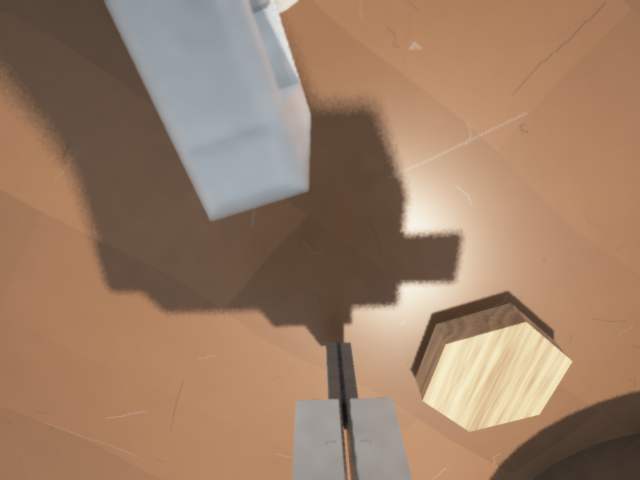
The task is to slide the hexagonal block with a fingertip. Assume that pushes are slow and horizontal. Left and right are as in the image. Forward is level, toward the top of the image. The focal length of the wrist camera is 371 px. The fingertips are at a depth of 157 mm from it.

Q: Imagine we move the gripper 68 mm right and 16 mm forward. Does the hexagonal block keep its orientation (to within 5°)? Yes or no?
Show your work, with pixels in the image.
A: The push goes from [338, 353] to [507, 320].
In the image, it goes mostly right.
The center of mass is at [489, 370].
The push's line passes above the center of mass.
Pushing right, above the center of mass, turns it clockwise.
Answer: No

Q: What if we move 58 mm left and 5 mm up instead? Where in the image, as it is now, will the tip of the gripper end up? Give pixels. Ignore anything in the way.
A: [195, 365]
